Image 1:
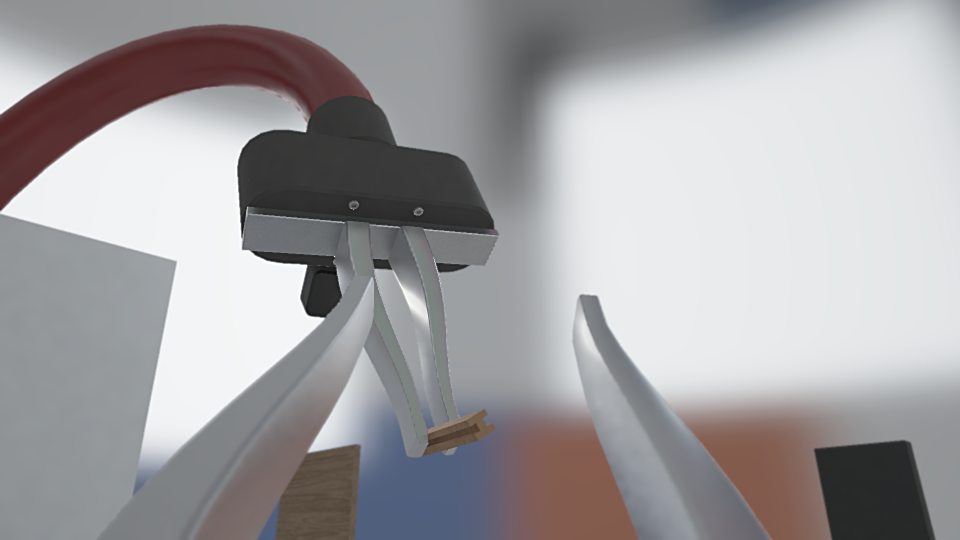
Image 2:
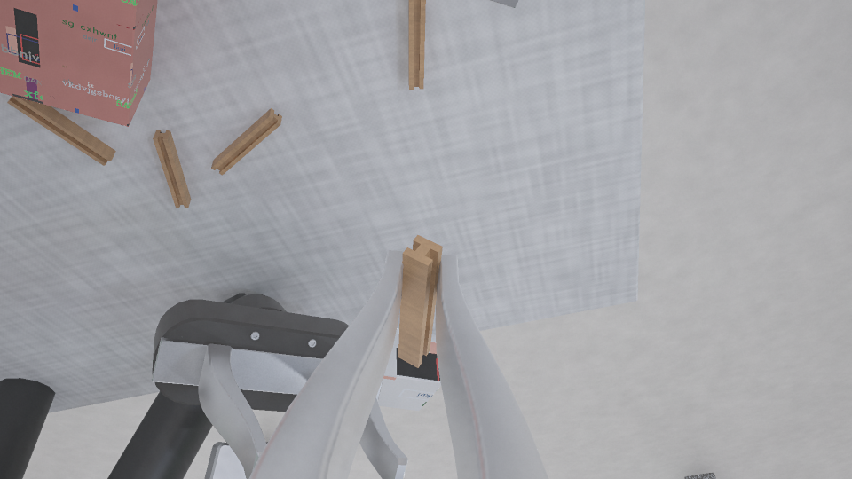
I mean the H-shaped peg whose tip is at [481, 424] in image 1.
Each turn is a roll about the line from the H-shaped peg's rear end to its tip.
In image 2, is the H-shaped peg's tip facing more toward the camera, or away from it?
away

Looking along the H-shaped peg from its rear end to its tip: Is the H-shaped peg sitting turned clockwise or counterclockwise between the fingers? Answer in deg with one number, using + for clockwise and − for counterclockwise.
27
